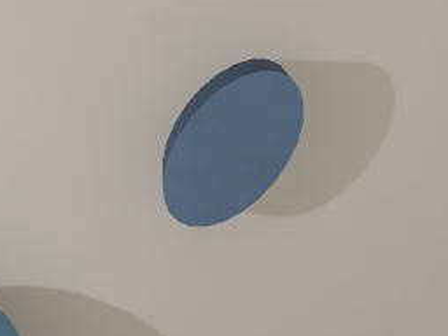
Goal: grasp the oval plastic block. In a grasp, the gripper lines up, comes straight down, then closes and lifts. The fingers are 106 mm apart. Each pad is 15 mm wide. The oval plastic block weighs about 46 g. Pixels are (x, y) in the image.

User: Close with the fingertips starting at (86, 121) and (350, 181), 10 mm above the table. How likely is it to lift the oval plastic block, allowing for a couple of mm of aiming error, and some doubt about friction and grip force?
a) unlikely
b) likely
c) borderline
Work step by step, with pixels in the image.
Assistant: Way in: clear.
The fingers overlap it by 14 mm from their tips.
Width at the pads: 43 mm
Once gripped, the pads press on it about 5° from head-on.
Weight: about 46 g
Center of mass: (229, 143), 5 mm horizontally from the middle of where it's gripped
The pads can hold that.
Answer: b
